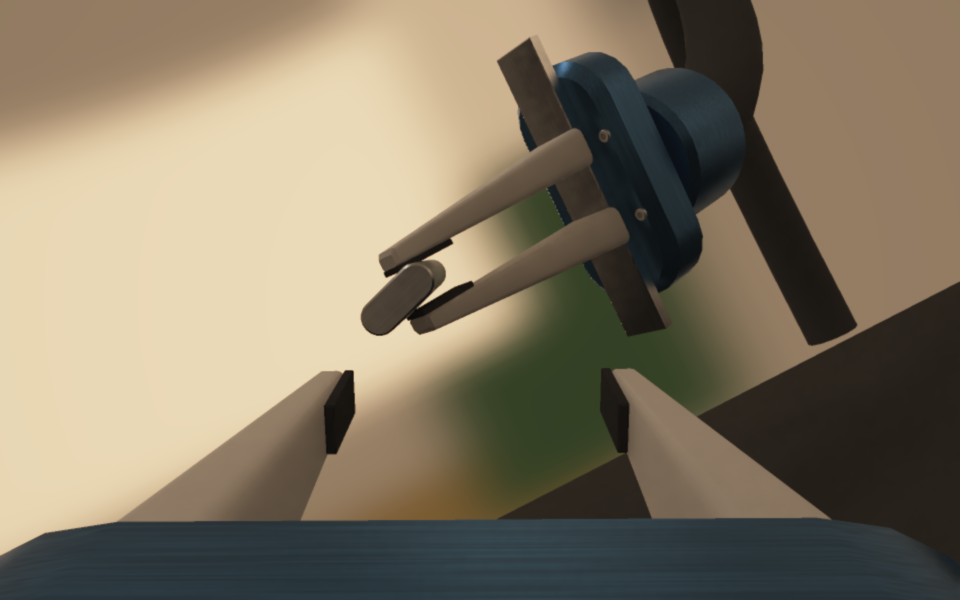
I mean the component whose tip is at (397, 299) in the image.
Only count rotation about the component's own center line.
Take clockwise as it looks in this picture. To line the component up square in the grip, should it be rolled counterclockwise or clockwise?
clockwise
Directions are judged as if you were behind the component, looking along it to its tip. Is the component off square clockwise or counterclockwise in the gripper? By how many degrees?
clockwise, 18°
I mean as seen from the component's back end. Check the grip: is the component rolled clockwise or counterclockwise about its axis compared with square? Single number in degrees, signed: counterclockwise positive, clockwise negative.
-18
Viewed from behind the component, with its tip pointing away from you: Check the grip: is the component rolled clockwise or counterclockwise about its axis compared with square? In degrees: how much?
clockwise, 18°
